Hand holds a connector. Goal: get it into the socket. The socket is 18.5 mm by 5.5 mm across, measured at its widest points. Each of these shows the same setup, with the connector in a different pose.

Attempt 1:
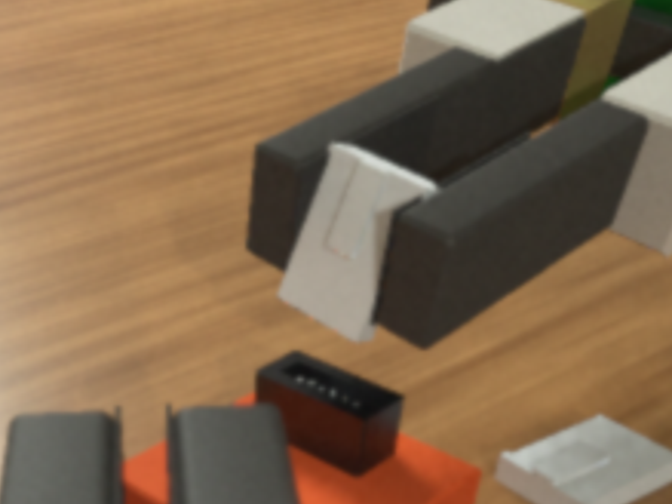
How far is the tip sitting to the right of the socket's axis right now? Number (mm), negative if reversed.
-2.1
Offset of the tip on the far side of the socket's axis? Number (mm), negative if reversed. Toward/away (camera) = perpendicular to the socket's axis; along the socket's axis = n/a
2.2
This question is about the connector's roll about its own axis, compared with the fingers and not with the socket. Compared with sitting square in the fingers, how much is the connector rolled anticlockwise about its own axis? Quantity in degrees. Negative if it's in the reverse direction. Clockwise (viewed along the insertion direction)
0

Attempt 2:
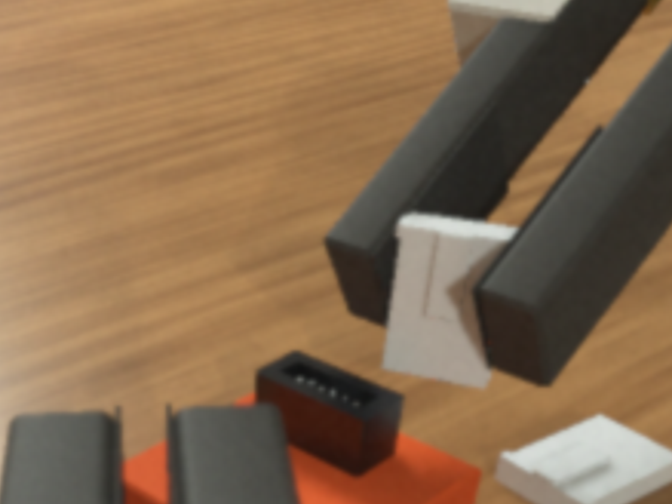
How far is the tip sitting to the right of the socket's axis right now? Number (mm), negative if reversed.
18.2
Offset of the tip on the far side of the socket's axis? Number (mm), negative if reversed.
5.9
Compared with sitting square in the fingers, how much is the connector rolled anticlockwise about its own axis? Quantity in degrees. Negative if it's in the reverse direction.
20

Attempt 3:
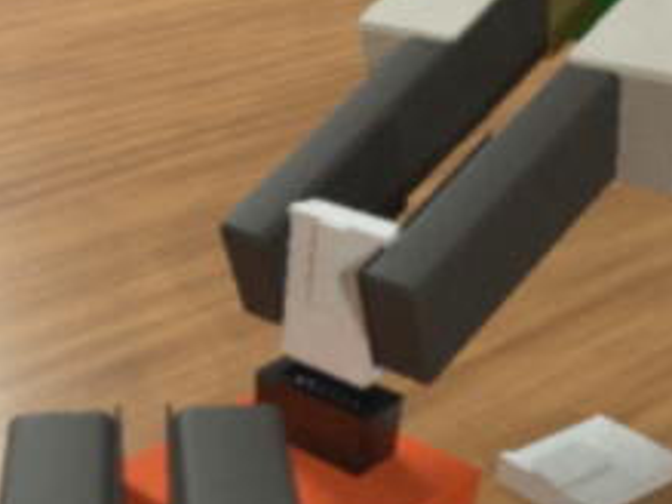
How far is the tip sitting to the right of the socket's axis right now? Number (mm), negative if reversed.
0.0
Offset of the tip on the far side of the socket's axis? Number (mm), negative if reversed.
0.0
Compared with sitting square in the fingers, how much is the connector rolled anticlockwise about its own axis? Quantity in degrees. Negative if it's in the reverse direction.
0
